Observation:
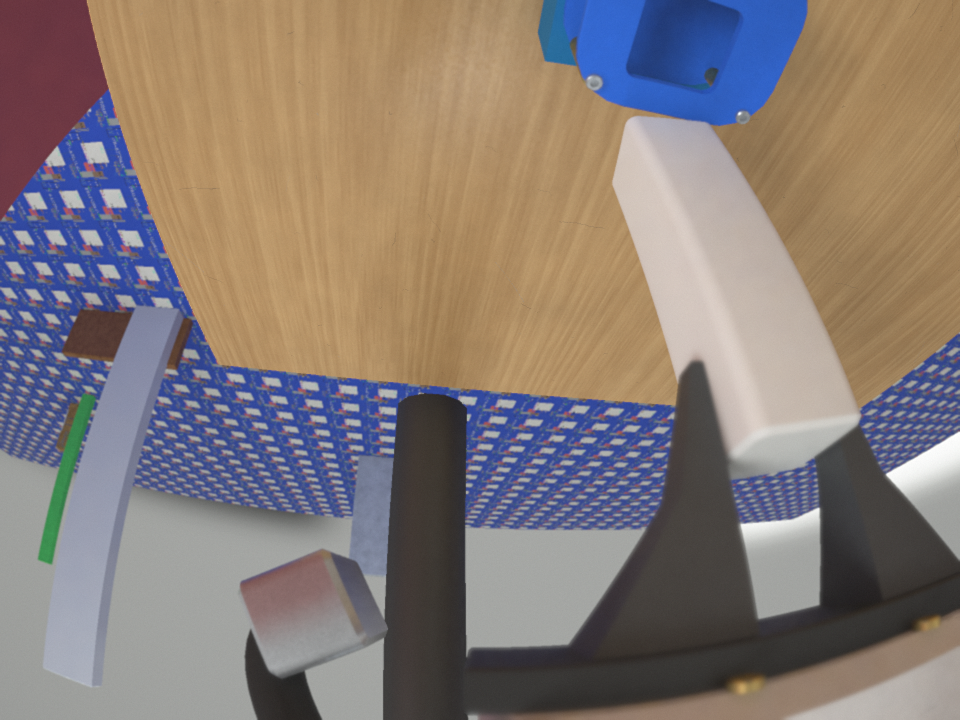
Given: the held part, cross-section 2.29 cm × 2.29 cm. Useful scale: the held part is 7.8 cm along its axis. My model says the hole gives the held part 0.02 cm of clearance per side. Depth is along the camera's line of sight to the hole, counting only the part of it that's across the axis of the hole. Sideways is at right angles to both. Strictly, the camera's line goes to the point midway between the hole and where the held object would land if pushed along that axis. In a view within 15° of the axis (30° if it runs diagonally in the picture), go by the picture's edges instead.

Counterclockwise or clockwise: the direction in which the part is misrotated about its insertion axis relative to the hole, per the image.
counterclockwise
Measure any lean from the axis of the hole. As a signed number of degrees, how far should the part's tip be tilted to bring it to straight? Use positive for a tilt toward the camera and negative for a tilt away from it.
-3°
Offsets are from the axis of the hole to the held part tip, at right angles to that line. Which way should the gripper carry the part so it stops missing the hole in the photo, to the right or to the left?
It should carry it to the right.
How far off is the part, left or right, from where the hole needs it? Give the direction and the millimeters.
19.0 mm left
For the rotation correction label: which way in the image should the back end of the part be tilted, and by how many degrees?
Left, 3°
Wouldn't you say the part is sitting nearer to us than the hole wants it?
No
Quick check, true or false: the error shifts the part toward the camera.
False
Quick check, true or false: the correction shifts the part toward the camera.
True
